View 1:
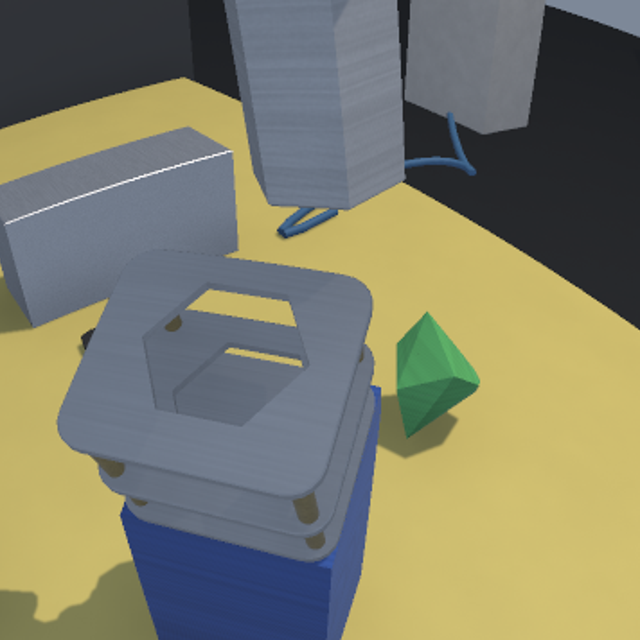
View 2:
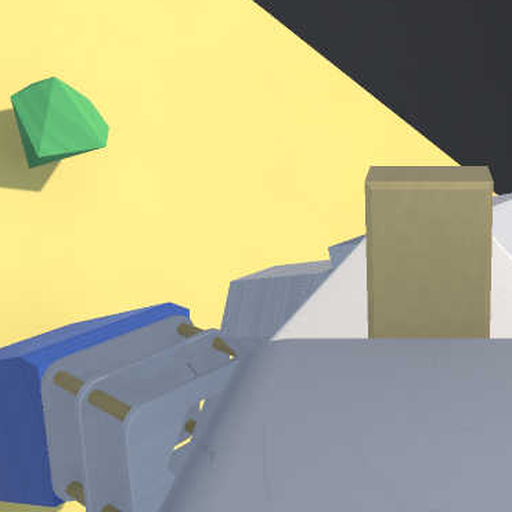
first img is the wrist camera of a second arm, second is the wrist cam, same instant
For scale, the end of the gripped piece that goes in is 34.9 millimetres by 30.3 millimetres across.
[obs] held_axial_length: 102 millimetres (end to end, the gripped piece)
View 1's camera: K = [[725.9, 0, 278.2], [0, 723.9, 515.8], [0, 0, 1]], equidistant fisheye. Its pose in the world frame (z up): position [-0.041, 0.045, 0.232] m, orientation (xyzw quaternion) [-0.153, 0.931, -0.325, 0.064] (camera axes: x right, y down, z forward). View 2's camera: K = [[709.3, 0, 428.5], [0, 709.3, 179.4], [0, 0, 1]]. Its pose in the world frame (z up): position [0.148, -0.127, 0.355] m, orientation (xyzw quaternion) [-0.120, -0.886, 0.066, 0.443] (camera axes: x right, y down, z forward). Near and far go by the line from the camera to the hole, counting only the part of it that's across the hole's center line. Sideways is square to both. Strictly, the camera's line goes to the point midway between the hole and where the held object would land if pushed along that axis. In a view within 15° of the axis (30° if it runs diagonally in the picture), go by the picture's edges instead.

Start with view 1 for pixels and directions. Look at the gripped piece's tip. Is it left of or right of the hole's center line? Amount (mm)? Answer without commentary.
30 mm right
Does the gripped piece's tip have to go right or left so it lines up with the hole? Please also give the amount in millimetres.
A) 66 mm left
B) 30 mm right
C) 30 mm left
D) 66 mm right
C
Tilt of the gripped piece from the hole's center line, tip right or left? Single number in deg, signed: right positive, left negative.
-3
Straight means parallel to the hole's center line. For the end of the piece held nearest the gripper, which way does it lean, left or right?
right
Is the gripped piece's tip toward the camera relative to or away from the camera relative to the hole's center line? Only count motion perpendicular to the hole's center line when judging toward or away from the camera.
away
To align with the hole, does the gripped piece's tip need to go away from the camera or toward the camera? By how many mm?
33 mm toward
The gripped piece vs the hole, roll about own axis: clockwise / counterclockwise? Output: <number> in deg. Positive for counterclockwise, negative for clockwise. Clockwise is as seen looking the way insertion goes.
1
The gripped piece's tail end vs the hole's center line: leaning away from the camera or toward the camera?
away
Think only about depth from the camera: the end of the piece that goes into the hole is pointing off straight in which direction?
Toward the camera
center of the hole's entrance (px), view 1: [222, 349]
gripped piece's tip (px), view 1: [327, 178]
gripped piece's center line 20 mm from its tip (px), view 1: [319, 97]
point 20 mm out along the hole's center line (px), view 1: [202, 295]
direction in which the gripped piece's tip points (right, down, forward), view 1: [0.12, 0.59, 0.79]
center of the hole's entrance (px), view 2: [216, 439]
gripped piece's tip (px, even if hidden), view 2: [262, 317]
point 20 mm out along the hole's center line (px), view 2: [256, 460]
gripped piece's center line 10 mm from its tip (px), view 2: [280, 317]
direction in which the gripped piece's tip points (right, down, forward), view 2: [-0.73, 0.15, 0.67]
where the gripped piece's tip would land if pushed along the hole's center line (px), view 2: [239, 309]
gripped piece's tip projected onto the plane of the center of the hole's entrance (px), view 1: [331, 211]
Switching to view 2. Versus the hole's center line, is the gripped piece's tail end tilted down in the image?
no
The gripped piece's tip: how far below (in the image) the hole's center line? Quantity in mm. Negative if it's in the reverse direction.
-41
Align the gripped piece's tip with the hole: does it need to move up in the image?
no
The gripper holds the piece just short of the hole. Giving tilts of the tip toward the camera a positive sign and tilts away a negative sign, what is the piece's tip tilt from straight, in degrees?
-15°
